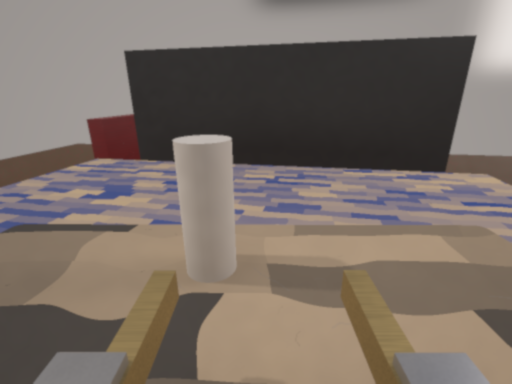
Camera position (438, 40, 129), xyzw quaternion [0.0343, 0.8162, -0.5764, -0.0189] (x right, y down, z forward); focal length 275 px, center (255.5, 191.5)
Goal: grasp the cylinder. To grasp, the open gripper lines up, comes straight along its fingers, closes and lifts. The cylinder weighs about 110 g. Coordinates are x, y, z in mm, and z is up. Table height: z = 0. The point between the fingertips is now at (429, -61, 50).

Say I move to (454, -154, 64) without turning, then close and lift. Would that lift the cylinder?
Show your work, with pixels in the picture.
Open fingertips: (165, 188) and (263, 188)
Their height above the table: 64 mm
Way in: clear.
The fingers overlap it by 26 mm from their tips.
Width at the pads: 38 mm
Once gripped, the pads press on it head-on.
Weight: about 110 g
Center of mass: (207, 208)
The pads can hold that.
Answer: Yes

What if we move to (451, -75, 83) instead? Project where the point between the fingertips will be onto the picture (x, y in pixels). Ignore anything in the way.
(207, 202)

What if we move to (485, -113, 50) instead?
(160, 232)

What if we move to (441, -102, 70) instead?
(232, 206)

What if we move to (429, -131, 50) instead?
(250, 216)

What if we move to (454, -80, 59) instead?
(206, 245)

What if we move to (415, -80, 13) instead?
(282, 314)

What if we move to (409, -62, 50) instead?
(304, 279)

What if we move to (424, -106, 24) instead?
(260, 270)
